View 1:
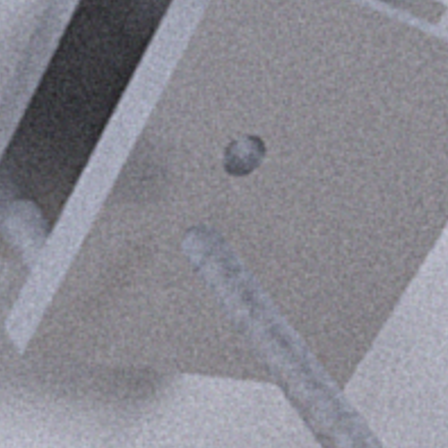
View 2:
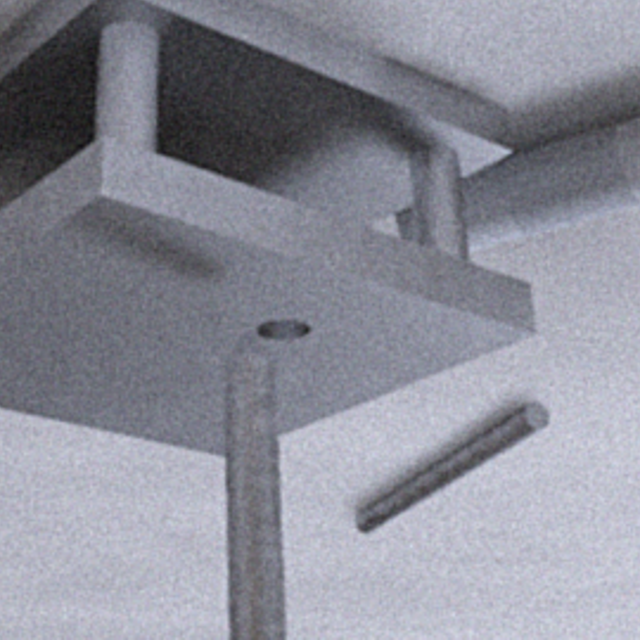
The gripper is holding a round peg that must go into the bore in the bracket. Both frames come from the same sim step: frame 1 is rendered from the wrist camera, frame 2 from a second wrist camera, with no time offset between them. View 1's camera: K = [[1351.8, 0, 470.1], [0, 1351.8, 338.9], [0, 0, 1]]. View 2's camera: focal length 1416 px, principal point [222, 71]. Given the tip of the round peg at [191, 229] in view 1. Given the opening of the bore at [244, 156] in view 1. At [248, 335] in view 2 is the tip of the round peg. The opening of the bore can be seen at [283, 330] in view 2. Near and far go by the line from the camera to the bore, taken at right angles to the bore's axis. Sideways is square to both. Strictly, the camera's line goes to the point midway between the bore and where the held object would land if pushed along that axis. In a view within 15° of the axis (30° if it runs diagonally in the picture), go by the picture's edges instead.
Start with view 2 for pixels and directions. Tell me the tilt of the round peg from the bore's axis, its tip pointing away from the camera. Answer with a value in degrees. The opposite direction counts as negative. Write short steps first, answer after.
If it were straight, the round peg would be seen about 69° from end-on
It's seen about 66° from end-on
Its tail end leans 69 - 66 = 3° towards the camera, so its tip points away from the camera
=> 3
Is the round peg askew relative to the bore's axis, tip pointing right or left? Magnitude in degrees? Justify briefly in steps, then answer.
Tip at [248, 335]
20 mm back along its center line: [256, 579]
If it were straight, that would be at [252, 582]
The difference has a component of 3.4 px right
At about 13.05 px/mm, that's 3.4 / 13.05 = 0.3 mm
Its tail end leans asin(0.3 / 20) = 1° that way, so its tip points left
=> Left, 1°
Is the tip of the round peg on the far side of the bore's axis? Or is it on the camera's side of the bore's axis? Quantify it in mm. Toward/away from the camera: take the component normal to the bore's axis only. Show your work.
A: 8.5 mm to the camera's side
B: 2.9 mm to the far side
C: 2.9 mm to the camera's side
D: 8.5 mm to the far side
View 2: tip at [248, 335], bore at [283, 330]
View 1: tip at [191, 229], bore at [244, 156]
Let g be the gap along the axis, d the offset away from view 2's camera, and s the offset to the right in view 2
s ≈ -3.0 mm
In view 2 it looks 0.4 mm out along the axis: 0.93 g + 0.37 d = 0.4
In view 1 it looks -9.0 mm across the axis (right is positive): 0.9 d + 0.44 s = -9.0
Solving: g = 3.8 mm, d = -8.5 mm
=> A
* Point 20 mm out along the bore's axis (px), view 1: [344, 266]
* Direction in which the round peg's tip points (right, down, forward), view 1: [-0.54, -0.61, 0.58]
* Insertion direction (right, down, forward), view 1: [-0.57, -0.60, 0.55]
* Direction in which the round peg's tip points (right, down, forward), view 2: [-0.02, -0.83, 0.56]
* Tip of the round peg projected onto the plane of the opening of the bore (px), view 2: [248, 293]
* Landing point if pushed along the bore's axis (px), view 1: [174, 208]
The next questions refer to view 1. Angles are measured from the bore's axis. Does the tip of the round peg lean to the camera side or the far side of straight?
It leans to the far side, by 2°.
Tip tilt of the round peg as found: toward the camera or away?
As found, the tip is tilted 2° away from the camera.
